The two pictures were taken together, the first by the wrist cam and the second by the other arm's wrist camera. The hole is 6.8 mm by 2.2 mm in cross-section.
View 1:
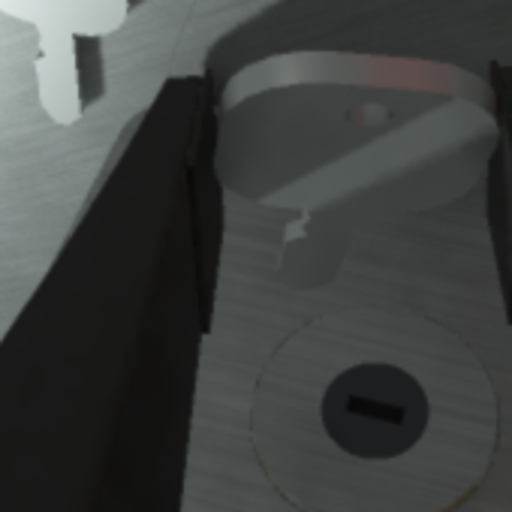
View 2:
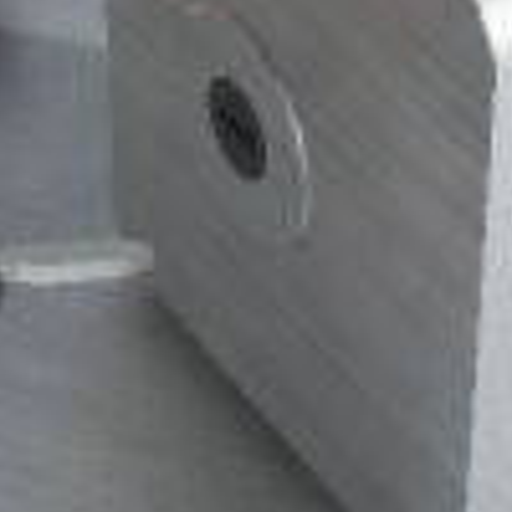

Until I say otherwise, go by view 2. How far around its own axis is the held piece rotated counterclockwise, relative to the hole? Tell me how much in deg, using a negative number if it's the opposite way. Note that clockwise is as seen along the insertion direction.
17

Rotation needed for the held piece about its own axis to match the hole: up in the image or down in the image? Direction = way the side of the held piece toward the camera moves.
down

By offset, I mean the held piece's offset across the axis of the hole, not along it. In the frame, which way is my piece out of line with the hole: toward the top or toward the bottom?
bottom

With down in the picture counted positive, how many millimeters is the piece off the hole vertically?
9.4 mm

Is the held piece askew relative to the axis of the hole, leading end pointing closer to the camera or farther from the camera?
closer

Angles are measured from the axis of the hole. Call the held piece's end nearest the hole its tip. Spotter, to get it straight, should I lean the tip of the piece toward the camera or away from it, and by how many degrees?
Away from the camera, 3°

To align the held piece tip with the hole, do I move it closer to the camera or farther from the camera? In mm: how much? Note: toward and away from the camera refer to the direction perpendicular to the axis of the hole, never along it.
4.5 mm farther

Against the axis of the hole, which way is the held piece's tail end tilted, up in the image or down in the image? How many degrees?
16 degrees up

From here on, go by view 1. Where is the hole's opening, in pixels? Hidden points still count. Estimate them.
(375, 409)

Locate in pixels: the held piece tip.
(299, 282)

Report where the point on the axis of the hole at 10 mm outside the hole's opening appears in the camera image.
(376, 364)

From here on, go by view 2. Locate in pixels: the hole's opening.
(237, 128)

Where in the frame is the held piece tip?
(149, 255)

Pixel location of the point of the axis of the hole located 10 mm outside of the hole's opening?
(157, 158)

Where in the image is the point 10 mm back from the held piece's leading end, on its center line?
(58, 263)

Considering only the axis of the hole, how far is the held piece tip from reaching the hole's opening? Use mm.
16.5 mm

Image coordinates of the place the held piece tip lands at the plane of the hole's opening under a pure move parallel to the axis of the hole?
(283, 203)

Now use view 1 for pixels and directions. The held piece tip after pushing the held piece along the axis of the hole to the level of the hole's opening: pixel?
(303, 362)

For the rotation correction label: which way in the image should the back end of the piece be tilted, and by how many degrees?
Left, 10°

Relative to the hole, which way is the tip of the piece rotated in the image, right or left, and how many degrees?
Left, 10 degrees

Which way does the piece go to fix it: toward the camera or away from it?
Toward the camera, 6.4 mm.

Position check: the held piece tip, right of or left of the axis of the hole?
left
